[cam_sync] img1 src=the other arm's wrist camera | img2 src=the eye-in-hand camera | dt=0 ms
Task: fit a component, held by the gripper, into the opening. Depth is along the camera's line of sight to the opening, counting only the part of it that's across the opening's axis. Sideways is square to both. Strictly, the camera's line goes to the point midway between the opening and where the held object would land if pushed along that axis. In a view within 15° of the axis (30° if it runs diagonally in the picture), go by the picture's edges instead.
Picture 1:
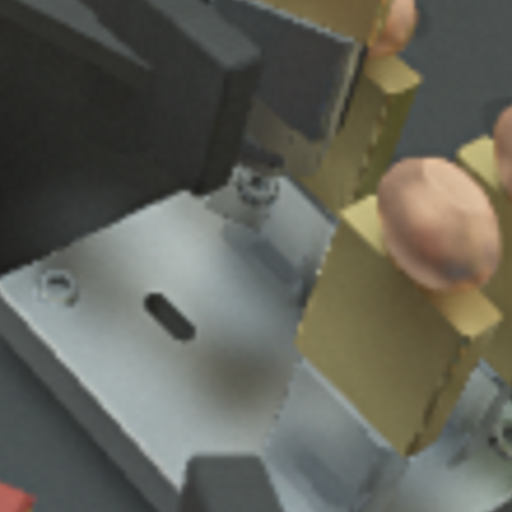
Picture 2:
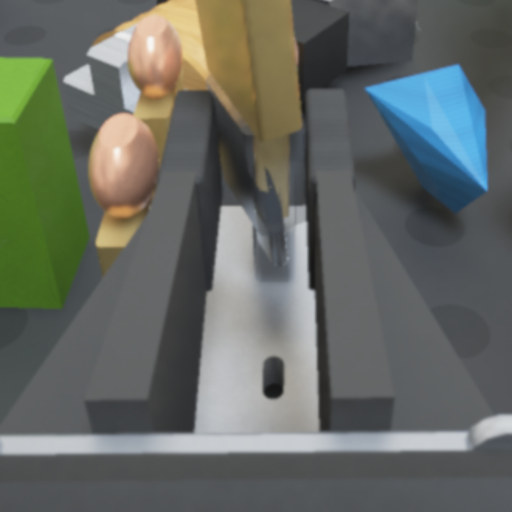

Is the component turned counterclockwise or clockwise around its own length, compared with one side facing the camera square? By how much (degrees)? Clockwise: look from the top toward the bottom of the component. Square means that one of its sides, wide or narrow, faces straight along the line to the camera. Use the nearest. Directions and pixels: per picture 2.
19 deg counterclockwise

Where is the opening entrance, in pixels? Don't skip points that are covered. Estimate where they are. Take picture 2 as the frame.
(273, 377)

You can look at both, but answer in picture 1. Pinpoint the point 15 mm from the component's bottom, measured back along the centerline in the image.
(266, 101)

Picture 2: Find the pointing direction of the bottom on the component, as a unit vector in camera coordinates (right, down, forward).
[0.08, 0.77, 0.63]

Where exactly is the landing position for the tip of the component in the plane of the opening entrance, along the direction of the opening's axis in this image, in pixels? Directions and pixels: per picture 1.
(194, 346)

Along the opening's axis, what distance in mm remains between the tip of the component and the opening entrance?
22 mm

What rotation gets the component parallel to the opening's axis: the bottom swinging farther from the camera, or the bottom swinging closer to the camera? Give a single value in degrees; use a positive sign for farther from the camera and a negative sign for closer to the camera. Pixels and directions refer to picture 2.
-4

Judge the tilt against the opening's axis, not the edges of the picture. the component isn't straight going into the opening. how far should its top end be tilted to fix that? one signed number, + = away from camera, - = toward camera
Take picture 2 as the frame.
+4°

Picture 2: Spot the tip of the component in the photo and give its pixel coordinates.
(273, 250)

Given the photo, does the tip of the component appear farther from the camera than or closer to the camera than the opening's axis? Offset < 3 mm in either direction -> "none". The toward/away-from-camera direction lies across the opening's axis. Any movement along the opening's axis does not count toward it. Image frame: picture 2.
Farther

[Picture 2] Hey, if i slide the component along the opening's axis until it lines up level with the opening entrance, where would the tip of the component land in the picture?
(275, 351)

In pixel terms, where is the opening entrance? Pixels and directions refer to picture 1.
(169, 316)

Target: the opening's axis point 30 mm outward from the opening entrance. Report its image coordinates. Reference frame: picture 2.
(269, 232)

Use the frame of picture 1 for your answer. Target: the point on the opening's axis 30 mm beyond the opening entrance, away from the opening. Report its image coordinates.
(220, 130)

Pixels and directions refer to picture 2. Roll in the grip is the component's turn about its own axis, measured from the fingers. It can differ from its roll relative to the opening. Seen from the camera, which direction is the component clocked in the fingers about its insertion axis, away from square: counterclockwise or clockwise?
counterclockwise

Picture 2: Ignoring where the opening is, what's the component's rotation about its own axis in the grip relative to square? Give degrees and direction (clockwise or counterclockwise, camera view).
25° counterclockwise

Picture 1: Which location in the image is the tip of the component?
(234, 214)

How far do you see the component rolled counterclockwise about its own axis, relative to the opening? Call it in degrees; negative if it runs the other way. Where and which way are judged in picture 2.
25

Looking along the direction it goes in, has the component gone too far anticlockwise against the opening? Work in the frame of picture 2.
Yes

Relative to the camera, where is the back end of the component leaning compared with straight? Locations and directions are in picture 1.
Away from the camera

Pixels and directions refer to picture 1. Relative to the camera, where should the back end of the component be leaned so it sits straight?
Toward the camera
